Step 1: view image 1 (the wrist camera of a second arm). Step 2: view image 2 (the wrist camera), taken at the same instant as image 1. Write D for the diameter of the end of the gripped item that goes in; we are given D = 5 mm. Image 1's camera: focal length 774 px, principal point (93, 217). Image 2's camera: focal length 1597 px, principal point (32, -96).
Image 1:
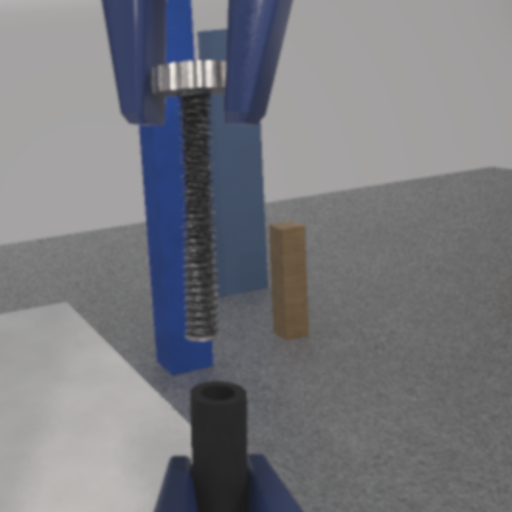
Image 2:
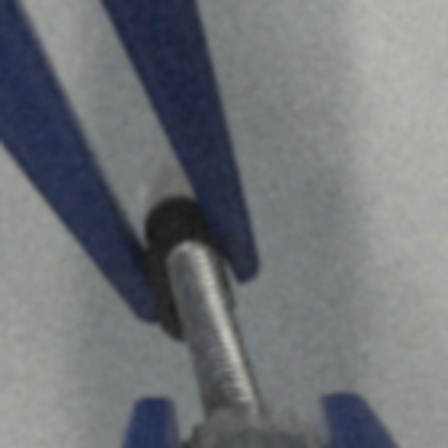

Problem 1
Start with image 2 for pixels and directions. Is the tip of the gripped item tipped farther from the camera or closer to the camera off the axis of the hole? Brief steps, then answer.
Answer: If it were straight, the gripped item would be seen about 19° from end-on
It's seen about 28° from end-on
Its back end leans 28 - 19 = 9° farther from the camera, so its tip points closer to the camera
=> Closer
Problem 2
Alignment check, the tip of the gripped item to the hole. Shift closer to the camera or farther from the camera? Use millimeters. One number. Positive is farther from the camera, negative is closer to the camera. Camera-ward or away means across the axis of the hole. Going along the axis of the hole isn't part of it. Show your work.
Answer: Image 2: tip at (192, 264), hole at (193, 305)
Image 1: tip at (202, 338), hole at (218, 392)
Let g be the gap along the axis, d the offset away from image 2's camera, and s the offset to the right in image 2
s ≈ 0.7 mm
In image 2 it looks -3.9 mm out along the axis: 0.35 g + 0.94 d - 0.01 s = -3.9
In image 1 it looks 7.5 mm out along the axis: 0.91 g + 0.41 d + 0.07 s = 7.5
Solving: g = 12.1 mm, d = -8.6 mm
=> 8.6
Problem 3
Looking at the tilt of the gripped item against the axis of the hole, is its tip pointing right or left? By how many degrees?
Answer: Left, 2°
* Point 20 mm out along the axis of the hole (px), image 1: (215, 267)
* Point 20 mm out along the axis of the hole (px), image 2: (208, 380)
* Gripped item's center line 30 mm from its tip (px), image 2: (241, 437)
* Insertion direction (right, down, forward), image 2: [0.03, -0.10, 0.99]
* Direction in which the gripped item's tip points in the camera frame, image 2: [-0.04, -0.24, 0.97]
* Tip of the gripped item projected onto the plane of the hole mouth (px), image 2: (184, 226)
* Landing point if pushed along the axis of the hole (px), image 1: (204, 417)
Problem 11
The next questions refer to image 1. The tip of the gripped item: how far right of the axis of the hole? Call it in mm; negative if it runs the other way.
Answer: -2.1
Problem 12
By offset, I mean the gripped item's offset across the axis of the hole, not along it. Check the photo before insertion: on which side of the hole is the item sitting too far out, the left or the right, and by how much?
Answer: The left, 2.1 mm
